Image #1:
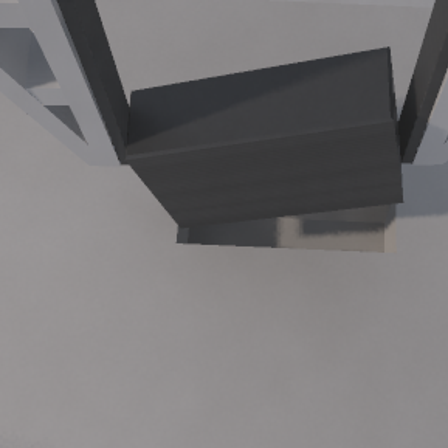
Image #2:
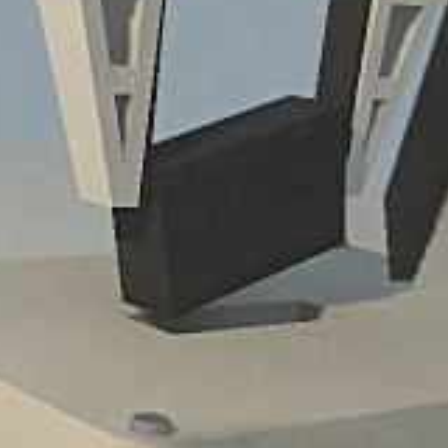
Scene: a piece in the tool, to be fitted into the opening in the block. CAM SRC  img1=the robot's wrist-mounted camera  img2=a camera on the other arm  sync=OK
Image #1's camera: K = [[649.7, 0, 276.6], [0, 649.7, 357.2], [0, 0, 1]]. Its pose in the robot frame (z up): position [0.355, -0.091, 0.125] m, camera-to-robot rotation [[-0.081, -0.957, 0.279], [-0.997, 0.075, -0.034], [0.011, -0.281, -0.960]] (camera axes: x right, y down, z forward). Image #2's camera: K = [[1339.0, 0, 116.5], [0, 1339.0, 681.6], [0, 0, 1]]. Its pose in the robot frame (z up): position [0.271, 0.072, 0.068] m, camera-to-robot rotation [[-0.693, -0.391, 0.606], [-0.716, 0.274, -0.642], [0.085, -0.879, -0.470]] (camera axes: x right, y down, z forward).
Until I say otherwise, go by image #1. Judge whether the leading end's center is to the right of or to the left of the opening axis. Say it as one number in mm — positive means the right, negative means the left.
-0.2
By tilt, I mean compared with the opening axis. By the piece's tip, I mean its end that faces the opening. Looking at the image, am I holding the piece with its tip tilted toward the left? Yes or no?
No
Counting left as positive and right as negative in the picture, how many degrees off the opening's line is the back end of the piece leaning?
14.5°
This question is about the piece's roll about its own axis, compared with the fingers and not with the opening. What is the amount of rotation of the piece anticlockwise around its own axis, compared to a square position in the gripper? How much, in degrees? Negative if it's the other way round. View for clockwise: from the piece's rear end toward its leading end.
-1.1
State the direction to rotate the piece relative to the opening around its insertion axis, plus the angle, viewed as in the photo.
clockwise, 2.2°
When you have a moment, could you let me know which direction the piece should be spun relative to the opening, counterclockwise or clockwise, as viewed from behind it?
Clockwise
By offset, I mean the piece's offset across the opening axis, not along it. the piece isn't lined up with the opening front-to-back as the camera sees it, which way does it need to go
forward, toward the camera
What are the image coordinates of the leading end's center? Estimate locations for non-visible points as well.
[288, 186]
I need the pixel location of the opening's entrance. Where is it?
[287, 216]
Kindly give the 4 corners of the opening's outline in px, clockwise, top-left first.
[182, 180], [395, 190], [396, 253], [176, 243]
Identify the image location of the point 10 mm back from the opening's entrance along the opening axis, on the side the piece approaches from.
[289, 186]
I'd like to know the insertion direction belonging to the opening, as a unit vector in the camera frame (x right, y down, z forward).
[-0.01, 0.28, 0.96]
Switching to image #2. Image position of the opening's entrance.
[241, 316]
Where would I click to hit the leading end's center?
[236, 273]
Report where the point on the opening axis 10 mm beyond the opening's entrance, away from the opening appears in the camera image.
[249, 253]
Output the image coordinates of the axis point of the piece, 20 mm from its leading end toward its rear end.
[228, 145]
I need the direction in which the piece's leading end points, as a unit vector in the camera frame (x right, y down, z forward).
[0.11, 0.79, 0.60]
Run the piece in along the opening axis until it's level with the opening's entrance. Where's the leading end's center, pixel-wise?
[232, 313]
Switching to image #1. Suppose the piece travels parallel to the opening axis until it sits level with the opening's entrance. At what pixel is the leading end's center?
[287, 205]
